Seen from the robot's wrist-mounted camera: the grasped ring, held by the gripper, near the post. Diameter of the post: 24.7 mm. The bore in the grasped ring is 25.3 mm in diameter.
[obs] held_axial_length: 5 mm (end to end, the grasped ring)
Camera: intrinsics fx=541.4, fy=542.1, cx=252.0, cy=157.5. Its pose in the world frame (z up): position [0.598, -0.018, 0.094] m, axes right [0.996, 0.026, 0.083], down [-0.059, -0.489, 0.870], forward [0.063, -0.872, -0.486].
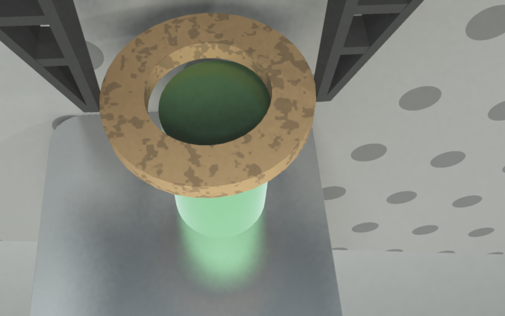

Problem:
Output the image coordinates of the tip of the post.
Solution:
[218, 106]
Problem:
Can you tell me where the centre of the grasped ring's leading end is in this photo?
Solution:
[209, 105]
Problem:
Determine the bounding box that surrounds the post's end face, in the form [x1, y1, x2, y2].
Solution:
[158, 60, 277, 158]
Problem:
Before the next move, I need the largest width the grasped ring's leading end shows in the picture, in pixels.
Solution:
209
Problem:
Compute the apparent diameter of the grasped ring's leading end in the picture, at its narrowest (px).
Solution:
169
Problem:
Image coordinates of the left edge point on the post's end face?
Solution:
[158, 108]
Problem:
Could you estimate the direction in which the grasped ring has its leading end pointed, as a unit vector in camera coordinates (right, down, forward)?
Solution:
[0.00, 0.51, 0.86]
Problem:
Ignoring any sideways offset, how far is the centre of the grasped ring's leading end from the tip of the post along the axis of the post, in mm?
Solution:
1.0 mm
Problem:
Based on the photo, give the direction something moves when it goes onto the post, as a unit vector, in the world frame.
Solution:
[-0.01, -1.00, 0.00]
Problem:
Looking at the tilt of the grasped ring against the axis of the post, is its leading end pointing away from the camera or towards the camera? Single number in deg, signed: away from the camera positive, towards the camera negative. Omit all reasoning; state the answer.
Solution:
-1
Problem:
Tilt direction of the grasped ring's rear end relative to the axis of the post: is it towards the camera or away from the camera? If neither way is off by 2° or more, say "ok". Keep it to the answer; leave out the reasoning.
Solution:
ok
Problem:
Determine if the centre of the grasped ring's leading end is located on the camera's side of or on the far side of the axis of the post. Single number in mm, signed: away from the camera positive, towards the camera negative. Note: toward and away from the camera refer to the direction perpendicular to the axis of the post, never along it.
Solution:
-0.2
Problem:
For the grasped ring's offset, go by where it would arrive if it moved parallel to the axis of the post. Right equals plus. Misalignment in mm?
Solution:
-1.7 mm
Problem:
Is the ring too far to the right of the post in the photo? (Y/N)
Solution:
N
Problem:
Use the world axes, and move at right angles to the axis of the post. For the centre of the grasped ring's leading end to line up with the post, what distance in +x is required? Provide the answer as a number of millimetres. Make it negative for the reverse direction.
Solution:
1.7
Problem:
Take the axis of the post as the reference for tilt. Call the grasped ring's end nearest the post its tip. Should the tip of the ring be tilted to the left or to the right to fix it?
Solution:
The tip should be tilted to the left.
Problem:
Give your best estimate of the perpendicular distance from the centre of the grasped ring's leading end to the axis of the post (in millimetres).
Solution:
1.7
